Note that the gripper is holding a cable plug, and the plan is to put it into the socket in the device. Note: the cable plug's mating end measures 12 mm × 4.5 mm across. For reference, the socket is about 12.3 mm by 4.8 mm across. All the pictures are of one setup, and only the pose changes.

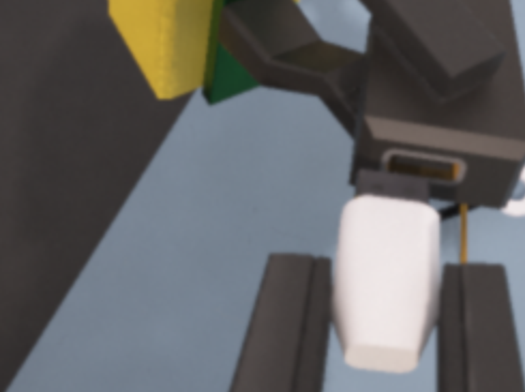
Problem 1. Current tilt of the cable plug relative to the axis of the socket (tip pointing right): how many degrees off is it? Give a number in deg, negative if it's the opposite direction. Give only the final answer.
0
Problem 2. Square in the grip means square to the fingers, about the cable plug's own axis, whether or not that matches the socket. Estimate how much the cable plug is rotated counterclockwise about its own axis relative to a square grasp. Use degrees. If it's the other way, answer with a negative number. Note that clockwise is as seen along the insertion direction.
-7
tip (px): [392, 181]
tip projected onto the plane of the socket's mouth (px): [393, 164]

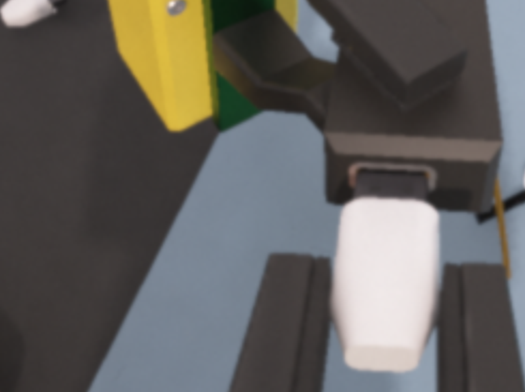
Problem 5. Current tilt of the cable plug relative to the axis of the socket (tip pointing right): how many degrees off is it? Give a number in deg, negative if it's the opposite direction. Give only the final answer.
0
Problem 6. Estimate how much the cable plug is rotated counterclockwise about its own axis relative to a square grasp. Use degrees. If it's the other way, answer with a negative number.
0
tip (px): [392, 181]
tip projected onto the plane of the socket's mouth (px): [392, 178]

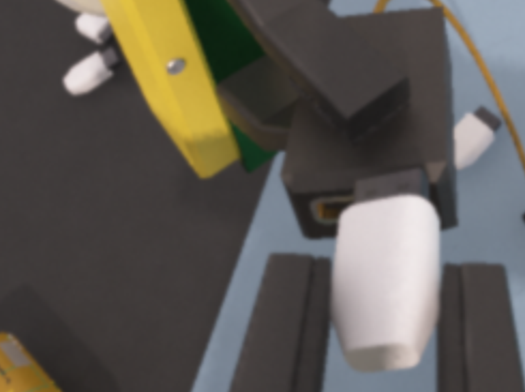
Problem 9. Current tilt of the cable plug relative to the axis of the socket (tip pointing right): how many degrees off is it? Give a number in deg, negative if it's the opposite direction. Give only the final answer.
0
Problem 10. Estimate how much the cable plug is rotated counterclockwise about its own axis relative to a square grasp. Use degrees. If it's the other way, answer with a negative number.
21
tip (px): [391, 181]
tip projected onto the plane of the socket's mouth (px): [392, 172]

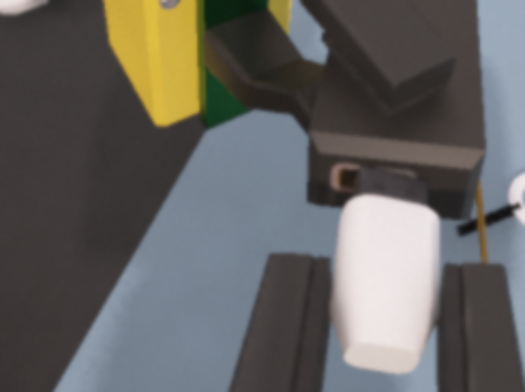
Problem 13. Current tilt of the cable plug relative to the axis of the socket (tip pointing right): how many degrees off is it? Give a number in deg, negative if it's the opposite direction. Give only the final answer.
-2
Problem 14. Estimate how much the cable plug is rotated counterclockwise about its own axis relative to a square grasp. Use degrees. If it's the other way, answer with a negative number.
-14
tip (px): [391, 181]
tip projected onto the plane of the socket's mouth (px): [392, 178]

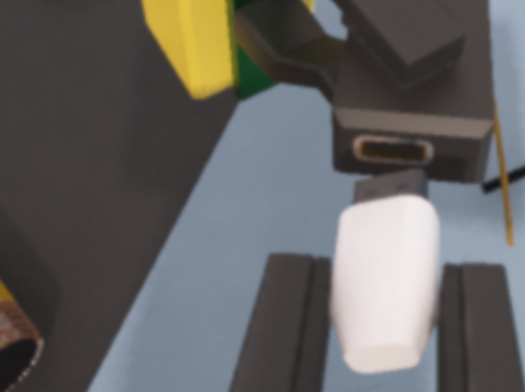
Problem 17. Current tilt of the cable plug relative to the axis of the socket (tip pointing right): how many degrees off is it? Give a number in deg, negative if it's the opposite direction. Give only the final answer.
-2
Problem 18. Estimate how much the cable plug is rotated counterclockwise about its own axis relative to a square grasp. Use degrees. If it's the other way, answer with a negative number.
21
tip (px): [391, 181]
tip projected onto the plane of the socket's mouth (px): [396, 133]

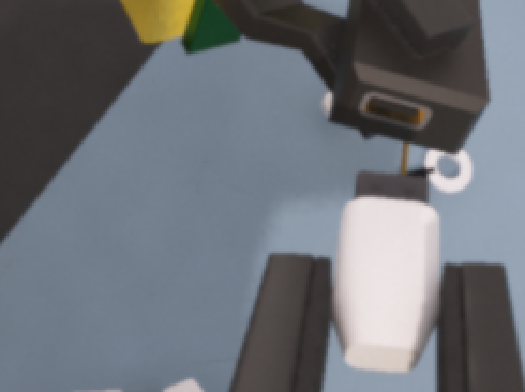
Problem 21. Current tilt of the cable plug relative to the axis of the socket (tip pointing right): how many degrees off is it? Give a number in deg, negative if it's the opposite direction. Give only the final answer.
0
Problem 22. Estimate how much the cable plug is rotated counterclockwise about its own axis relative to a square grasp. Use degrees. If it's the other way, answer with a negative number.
-5
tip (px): [392, 181]
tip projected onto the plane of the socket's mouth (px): [398, 80]

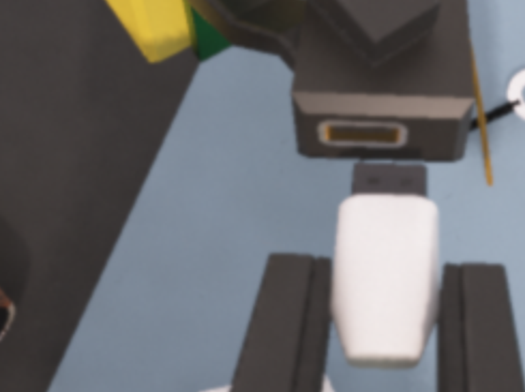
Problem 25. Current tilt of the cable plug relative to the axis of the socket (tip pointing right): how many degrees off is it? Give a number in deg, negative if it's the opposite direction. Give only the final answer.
0
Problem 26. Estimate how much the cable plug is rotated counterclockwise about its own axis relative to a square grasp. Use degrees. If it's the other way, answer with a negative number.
0
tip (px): [390, 169]
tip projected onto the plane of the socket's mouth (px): [390, 146]

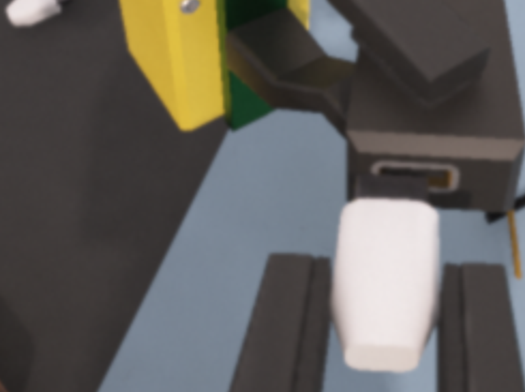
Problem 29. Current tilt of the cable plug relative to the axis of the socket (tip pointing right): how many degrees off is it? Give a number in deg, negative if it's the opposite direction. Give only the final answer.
0
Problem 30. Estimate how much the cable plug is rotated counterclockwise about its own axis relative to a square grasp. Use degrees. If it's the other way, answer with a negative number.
0
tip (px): [392, 183]
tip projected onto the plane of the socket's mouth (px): [392, 182]
